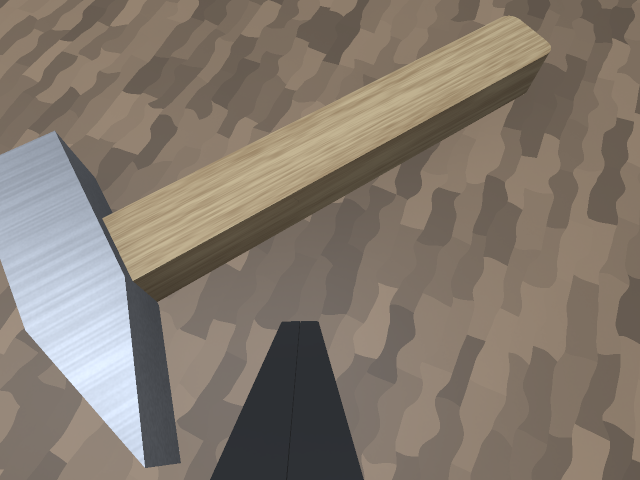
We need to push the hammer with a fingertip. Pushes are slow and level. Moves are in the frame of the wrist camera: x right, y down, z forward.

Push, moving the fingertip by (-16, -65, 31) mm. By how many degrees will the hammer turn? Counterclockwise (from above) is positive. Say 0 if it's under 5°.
21
